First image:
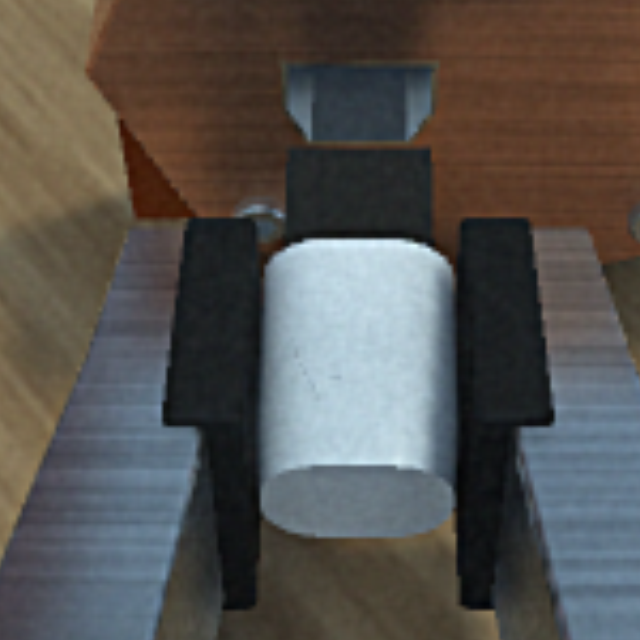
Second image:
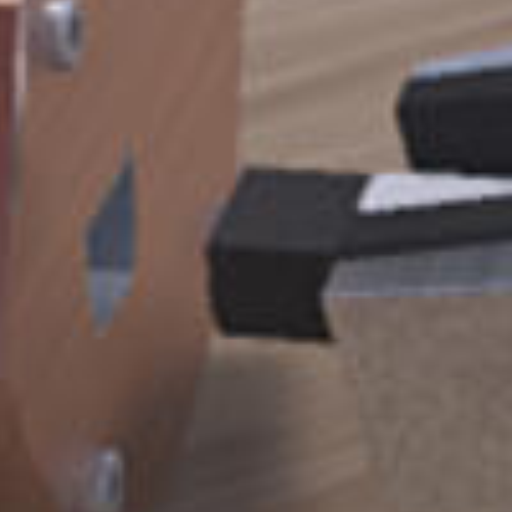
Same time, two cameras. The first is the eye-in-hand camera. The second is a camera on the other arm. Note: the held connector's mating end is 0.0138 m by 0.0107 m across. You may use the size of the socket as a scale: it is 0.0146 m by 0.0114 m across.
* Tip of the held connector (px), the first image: (359, 180)
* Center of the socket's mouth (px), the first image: (359, 104)
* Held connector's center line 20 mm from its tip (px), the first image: (358, 348)
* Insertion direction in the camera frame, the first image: [0.00, -0.84, 0.54]
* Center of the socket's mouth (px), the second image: (113, 247)
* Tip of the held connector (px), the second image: (227, 255)
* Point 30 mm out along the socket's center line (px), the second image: (446, 270)
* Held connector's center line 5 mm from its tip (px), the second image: (283, 259)
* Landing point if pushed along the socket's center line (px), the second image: (113, 247)
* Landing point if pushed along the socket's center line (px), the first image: (359, 104)
